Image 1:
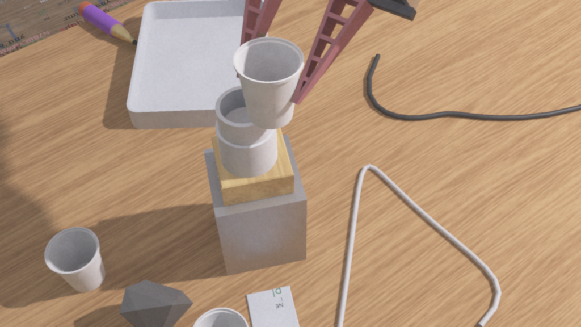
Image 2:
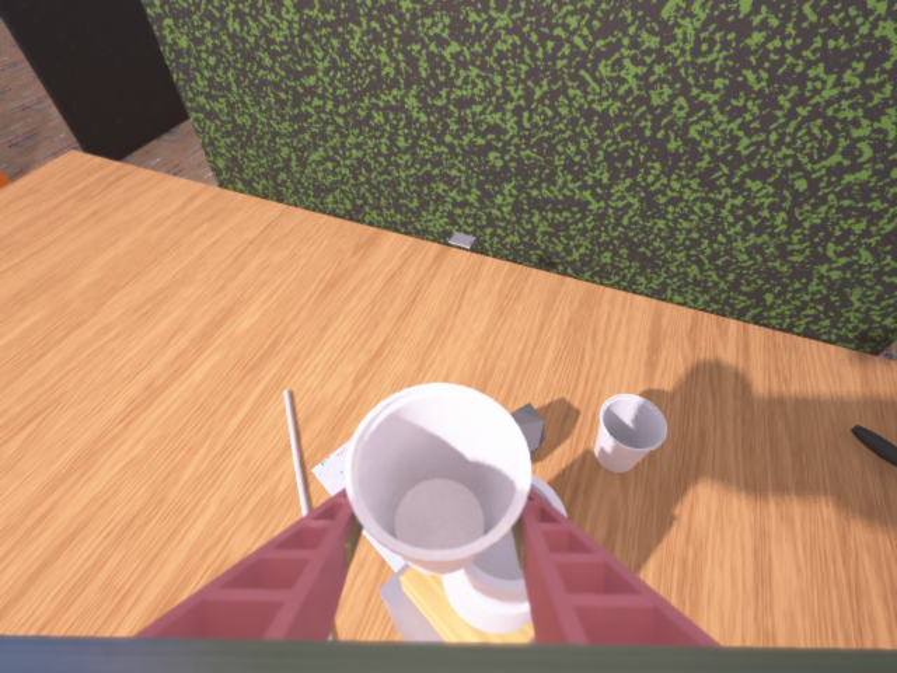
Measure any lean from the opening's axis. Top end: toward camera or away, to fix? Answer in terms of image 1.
toward
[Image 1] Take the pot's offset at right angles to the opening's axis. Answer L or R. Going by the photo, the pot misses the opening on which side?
R
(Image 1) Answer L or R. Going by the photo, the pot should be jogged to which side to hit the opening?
L
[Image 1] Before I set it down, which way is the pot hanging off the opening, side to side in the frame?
Right
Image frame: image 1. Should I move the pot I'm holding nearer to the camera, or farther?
I should move it farther.
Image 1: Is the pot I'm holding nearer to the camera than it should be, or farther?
It's nearer than it should be.
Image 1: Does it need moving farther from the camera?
Yes.
